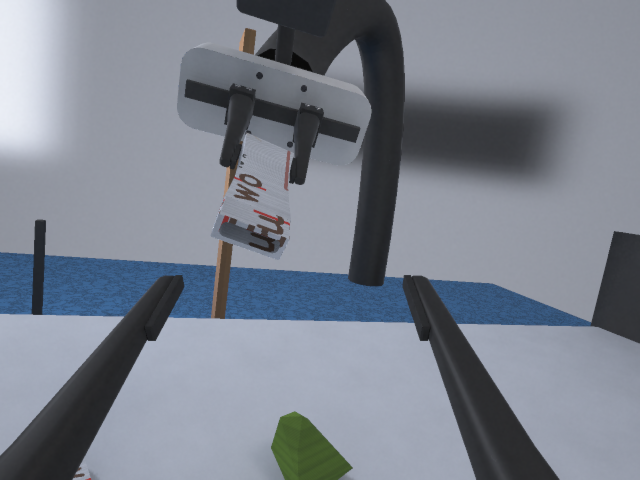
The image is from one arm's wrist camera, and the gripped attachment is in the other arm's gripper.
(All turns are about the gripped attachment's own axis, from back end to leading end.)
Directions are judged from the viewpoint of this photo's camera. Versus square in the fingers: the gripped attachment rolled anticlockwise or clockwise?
clockwise
